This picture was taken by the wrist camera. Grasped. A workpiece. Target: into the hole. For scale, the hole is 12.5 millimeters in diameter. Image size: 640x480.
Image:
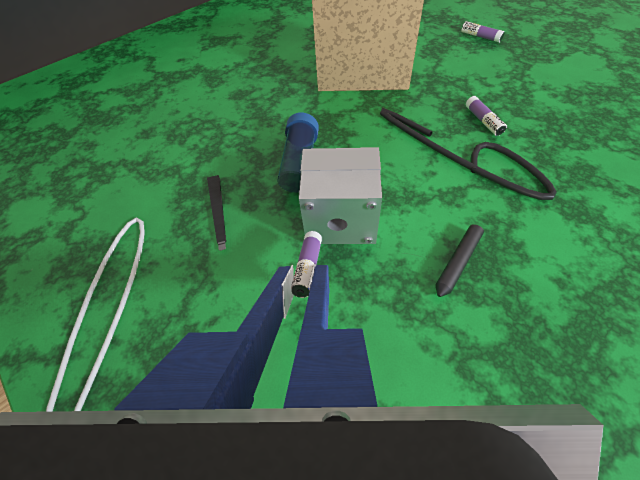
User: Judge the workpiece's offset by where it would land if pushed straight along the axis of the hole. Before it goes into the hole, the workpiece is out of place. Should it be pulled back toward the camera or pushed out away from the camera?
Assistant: Pulled back

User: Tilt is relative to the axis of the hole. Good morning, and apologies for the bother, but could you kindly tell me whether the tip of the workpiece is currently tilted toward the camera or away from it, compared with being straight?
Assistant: Away

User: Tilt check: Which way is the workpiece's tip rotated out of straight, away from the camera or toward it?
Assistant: The tip is rotated 16° away from the camera.

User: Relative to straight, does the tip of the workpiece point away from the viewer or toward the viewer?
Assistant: away

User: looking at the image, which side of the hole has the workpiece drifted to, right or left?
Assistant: left

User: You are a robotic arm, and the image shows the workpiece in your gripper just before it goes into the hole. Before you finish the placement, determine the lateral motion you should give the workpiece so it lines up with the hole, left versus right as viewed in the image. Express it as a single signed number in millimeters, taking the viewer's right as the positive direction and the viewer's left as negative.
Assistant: +14.5 mm

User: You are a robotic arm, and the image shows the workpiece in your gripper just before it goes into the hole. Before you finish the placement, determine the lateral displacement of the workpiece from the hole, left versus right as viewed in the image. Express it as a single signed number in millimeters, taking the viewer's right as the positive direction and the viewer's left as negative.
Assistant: -14.5 mm

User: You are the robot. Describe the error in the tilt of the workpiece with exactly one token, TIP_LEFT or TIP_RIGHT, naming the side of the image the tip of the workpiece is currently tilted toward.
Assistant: TIP_RIGHT

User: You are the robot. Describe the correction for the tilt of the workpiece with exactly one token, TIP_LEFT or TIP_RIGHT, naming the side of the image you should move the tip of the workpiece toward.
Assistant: TIP_LEFT
